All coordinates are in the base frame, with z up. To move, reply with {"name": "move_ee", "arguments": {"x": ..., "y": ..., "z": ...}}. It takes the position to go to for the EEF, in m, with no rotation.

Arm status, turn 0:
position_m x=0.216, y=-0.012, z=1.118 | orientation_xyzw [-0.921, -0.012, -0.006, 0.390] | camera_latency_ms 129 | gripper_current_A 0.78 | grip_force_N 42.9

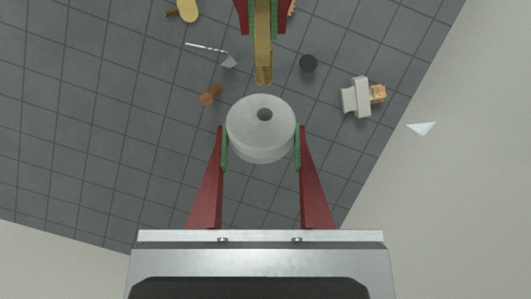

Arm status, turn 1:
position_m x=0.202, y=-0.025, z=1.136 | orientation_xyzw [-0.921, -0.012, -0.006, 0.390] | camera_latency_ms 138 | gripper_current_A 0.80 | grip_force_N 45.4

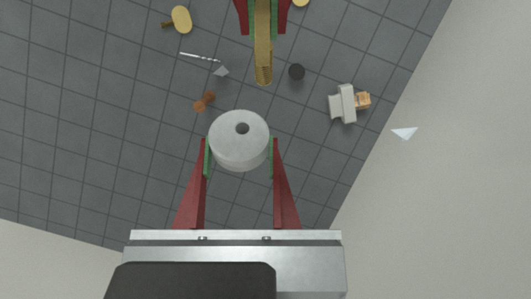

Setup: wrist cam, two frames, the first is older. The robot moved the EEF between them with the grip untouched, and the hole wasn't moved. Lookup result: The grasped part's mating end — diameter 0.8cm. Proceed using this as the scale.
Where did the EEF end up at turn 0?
x=0.216, y=-0.012, z=1.118
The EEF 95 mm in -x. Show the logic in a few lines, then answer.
Now at x=0.202, y=-0.025, z=1.136
Move by x=-0.095, y=0.000, z=0.000
x: 0.202 - 0.095 = 0.107
y: -0.025 + 0.000 = -0.025
z: 1.136 + 0.000 = 1.136
=> {"name": "move_ee", "arguments": {"x": 0.107, "y": -0.025, "z": 1.136}}
